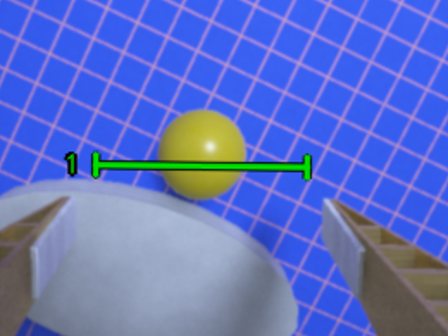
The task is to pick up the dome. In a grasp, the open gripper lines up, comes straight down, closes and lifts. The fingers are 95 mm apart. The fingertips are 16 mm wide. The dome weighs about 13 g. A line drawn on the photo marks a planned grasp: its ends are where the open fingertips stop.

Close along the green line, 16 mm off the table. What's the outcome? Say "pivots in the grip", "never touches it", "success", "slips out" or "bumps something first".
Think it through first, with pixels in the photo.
Open fingertips: (95, 164) and (307, 167)
Way in: clear.
The fingers overlap it by 6 mm from their tips.
They meet a corner or a slope.
That's too steep for friction to hold.
Answer: slips out
